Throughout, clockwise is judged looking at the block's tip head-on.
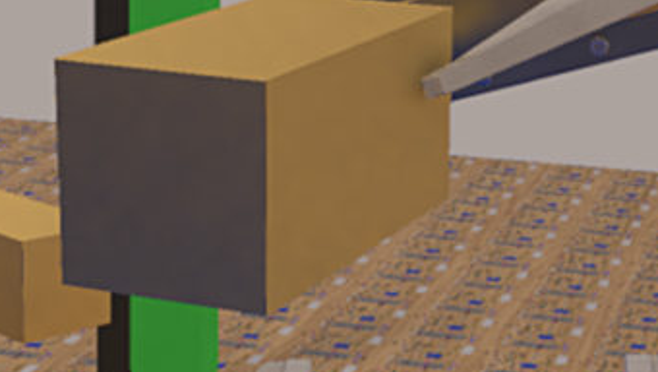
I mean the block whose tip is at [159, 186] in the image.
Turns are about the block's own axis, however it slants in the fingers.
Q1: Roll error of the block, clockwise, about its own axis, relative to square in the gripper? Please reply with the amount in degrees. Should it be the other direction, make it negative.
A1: +19

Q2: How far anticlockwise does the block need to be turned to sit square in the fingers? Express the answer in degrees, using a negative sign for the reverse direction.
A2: +19
